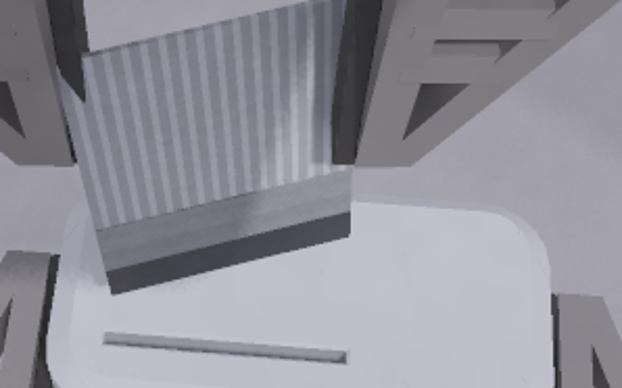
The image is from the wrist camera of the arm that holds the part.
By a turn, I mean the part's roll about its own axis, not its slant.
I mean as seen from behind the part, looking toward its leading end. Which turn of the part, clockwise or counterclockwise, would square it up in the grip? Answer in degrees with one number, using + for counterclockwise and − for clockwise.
-14
